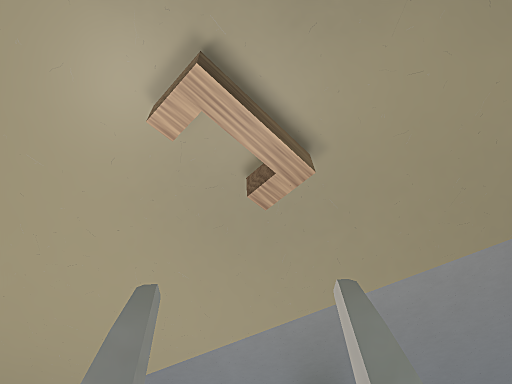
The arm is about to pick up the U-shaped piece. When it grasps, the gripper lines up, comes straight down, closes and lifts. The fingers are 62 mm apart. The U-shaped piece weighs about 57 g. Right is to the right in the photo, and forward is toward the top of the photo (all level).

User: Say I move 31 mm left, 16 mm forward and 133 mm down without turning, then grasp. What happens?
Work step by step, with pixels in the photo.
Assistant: Open fingertips: (143, 97) and (241, 97)
Their height above the table: 21 mm
Way in: a finger hits the U-shaped piece at (241, 105).
Answer: A finger hits the U-shaped piece on the way in.
